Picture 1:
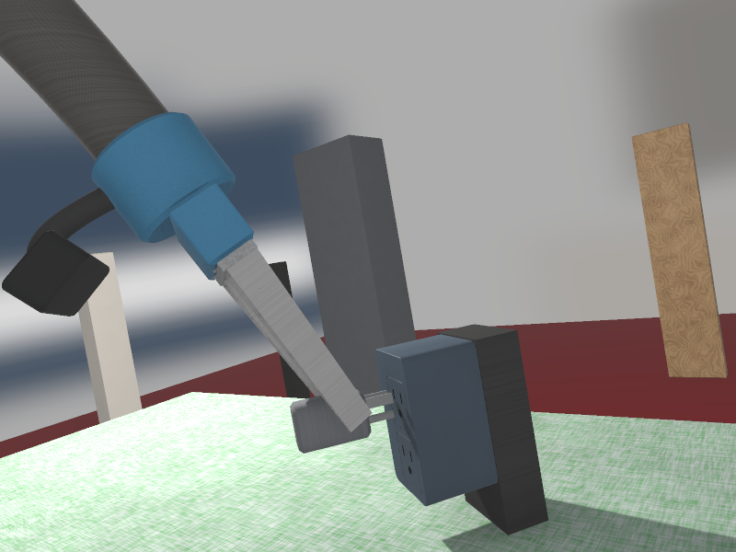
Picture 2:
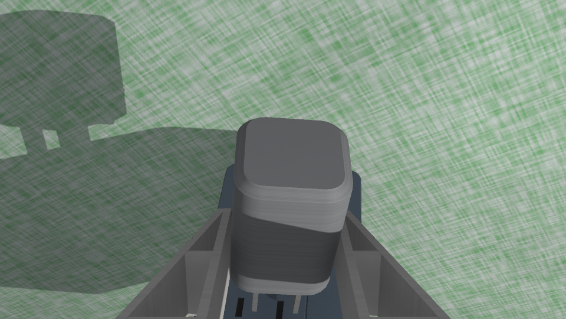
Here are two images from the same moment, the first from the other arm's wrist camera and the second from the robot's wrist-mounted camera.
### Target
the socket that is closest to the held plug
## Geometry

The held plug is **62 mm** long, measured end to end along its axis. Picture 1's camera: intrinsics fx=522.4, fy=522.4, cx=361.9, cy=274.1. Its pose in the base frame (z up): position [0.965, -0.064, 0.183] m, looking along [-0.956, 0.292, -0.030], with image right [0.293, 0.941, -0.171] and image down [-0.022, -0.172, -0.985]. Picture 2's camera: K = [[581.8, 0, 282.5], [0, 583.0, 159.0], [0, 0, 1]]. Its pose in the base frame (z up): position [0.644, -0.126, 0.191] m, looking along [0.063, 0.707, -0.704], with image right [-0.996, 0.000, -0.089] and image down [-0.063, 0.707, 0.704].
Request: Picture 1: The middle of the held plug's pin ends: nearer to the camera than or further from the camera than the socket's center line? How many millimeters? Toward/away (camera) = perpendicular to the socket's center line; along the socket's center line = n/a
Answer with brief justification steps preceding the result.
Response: Picture 1: leading end at (391, 404), socket at (398, 404)
Picture 2: leading end at (274, 289), socket at (261, 294)
Let g be the gap along the axis, d the offset away from picture 1's camera, and s the offset downward in picture 1
s ≈ -0.9 mm
In picture 1 it looks 4.1 mm out along the axis: 0.95 g + 0.31 d = 4.1
In picture 2 it looks 4.3 mm across the axis (right is positive): 0.99 d - 0.14 s = 4.3
Solving: g = 2.9 mm, d = 4.2 mm
Final answer: Further, 4.2 mm
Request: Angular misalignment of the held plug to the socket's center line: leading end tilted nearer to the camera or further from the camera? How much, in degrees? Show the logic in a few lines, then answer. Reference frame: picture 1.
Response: If it were straight, the held plug would be seen about 73° from end-on
It's seen about 78° from end-on
Its back end leans 78 - 73 = 5° further from the camera, so its leading end points nearer to the camera
Final answer: Nearer, 5 degrees
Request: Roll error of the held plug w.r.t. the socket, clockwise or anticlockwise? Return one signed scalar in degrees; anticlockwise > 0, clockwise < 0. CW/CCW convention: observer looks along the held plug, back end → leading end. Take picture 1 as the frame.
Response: +5
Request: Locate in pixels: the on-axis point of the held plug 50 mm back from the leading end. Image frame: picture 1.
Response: (313, 423)
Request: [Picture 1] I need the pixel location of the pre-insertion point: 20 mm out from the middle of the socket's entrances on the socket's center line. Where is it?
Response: (368, 412)
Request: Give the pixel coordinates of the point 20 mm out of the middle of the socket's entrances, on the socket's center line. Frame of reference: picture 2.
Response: (259, 258)
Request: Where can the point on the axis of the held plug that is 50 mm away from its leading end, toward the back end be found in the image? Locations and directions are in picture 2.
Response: (289, 184)
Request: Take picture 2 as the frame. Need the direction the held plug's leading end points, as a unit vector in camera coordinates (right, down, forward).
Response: [-0.09, 0.70, 0.71]
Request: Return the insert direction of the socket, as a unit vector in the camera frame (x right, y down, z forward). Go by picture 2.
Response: [0.00, 0.71, 0.71]
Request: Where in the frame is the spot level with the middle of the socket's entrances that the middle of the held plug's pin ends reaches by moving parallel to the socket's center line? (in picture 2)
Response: (275, 294)
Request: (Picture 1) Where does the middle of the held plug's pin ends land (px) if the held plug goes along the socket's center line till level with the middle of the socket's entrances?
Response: (396, 403)
